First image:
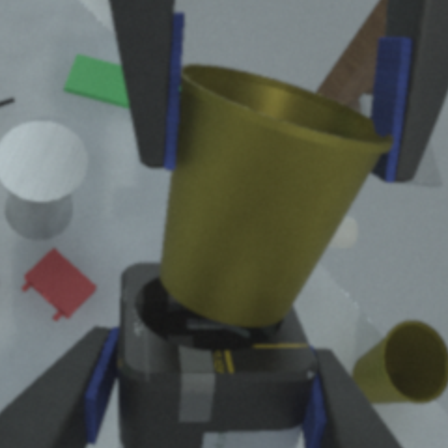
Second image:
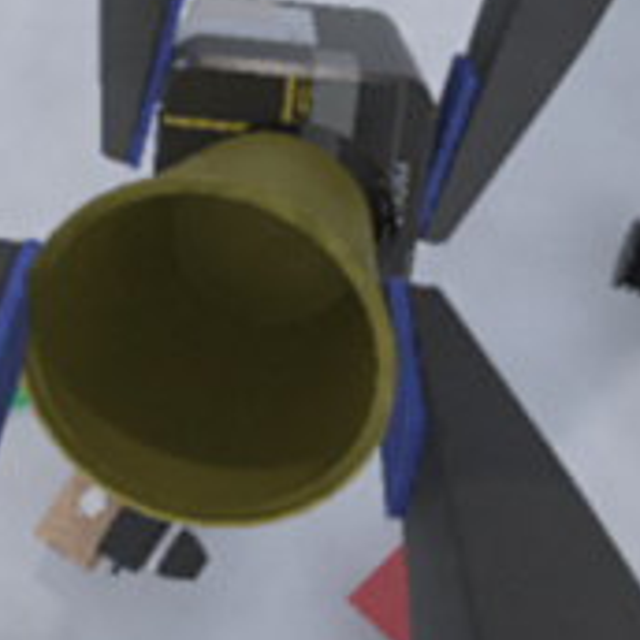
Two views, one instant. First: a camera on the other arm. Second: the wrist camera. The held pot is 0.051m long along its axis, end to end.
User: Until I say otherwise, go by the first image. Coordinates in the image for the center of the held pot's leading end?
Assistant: [225, 285]
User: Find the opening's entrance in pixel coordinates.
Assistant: [209, 305]
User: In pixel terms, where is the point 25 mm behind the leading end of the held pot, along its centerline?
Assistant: [254, 200]
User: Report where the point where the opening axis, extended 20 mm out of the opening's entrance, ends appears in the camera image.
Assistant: [216, 240]
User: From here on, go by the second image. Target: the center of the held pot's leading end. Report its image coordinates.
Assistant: [268, 232]
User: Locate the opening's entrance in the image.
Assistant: [285, 228]
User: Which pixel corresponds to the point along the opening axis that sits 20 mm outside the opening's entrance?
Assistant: [286, 275]
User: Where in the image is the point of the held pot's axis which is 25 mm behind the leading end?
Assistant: [238, 289]
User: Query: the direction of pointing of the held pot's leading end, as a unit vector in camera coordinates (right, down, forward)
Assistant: [0.23, -0.23, 0.95]
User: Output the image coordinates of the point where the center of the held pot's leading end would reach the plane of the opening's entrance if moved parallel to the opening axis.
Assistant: [268, 215]
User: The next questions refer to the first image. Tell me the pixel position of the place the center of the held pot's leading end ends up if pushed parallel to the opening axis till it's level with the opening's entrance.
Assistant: [222, 310]
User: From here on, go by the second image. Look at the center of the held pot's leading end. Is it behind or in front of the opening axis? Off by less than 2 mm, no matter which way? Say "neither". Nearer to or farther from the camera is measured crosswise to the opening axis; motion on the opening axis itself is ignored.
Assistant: in front
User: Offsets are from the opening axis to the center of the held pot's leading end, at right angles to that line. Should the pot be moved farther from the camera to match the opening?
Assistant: Yes
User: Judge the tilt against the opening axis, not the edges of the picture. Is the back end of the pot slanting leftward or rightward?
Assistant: It slants leftward.
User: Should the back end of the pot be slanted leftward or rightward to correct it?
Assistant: It should be slanted rightward.
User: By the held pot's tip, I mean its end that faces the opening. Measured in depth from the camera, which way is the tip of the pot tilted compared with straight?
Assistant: Away from the camera
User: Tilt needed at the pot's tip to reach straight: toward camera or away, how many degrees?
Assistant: Toward, 2.1°
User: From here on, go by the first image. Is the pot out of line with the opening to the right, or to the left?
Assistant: right
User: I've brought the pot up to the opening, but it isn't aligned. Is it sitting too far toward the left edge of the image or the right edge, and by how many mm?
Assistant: The right edge, 3.6 mm
